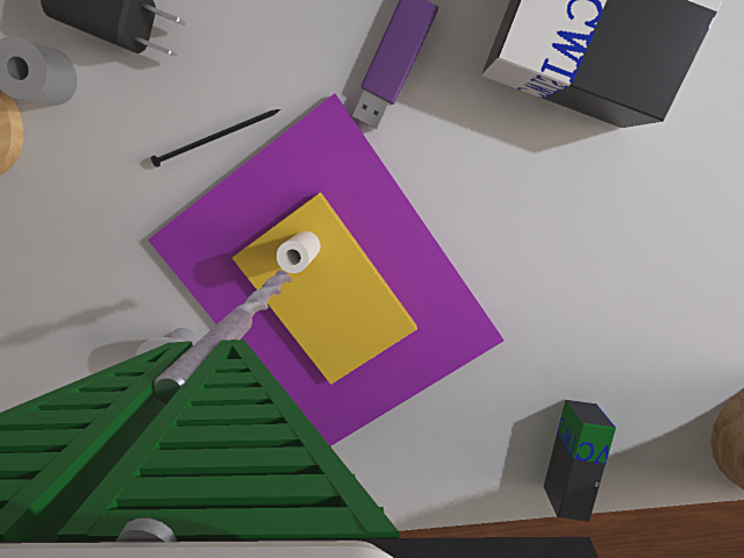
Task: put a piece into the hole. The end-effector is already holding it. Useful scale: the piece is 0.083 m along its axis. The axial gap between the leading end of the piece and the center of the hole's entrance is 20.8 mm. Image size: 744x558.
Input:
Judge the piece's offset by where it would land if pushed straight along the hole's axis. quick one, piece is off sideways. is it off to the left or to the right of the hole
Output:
to the right
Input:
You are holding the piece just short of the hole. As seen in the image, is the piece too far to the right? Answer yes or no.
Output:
Yes
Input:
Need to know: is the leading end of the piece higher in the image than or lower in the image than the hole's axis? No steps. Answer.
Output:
lower
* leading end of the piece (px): (284, 276)
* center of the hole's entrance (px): (292, 257)
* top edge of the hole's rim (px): (292, 249)
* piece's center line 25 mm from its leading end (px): (264, 296)
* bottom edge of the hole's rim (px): (293, 265)
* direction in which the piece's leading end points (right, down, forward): [0.06, -0.24, 0.97]
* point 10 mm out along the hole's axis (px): (286, 262)
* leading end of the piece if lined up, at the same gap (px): (279, 269)
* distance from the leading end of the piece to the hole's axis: 3.1 mm
